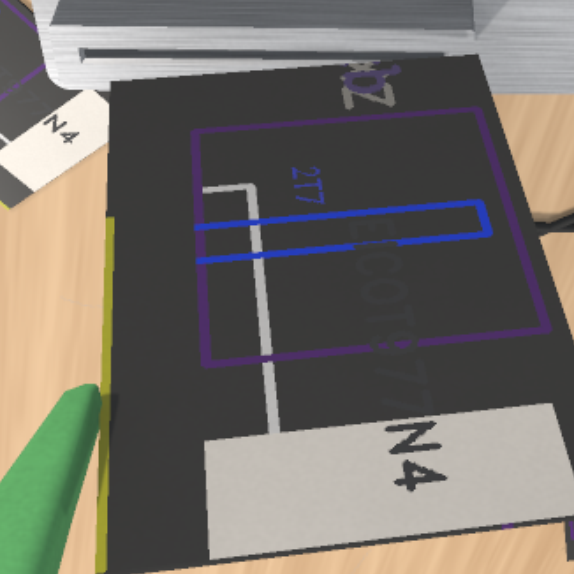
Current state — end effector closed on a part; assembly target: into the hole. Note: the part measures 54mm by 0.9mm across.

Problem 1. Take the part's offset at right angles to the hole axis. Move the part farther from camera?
Yes
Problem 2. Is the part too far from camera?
No
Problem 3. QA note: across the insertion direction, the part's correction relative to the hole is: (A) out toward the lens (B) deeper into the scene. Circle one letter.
B
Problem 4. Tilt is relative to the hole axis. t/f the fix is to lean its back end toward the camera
false
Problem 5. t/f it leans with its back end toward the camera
true
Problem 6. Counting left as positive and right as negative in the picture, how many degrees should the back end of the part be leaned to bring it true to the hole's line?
8°
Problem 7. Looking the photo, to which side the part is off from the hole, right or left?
Right
